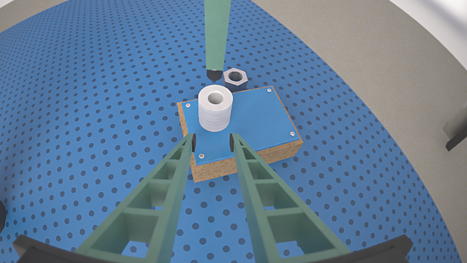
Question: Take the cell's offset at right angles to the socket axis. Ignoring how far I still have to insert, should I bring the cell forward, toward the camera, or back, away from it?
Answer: I should bring it back.

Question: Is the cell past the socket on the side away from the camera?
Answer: No

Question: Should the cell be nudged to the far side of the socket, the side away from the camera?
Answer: Yes

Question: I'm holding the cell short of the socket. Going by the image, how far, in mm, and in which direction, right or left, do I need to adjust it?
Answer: 2 mm, right

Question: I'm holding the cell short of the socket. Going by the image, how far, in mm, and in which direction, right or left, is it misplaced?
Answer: 2 mm, left

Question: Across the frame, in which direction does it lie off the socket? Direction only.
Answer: left

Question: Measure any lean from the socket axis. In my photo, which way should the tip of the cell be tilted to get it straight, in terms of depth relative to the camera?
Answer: Toward the camera

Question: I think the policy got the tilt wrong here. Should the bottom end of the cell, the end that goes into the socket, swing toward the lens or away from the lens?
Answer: toward
